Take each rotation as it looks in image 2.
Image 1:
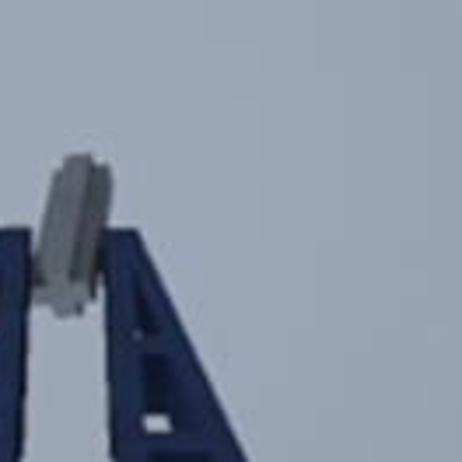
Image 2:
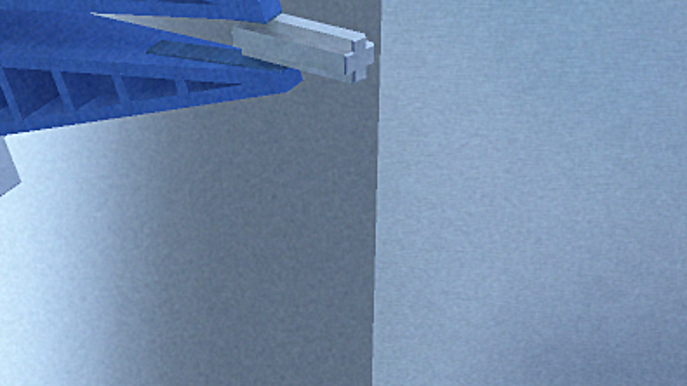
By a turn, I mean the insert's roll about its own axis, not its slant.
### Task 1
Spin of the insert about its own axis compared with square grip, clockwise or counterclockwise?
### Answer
clockwise
